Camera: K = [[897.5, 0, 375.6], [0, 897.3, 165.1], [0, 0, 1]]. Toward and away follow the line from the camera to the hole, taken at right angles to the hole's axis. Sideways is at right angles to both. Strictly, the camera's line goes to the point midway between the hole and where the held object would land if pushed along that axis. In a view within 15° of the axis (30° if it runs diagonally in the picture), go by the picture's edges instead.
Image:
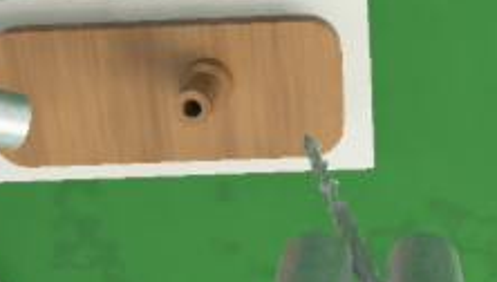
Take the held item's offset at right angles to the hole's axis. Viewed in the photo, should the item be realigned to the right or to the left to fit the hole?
Left
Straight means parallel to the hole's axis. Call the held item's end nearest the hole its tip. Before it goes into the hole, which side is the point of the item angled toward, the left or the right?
It's angled toward the left.
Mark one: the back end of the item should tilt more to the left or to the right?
left
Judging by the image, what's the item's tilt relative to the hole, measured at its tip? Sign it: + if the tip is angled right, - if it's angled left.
-14°
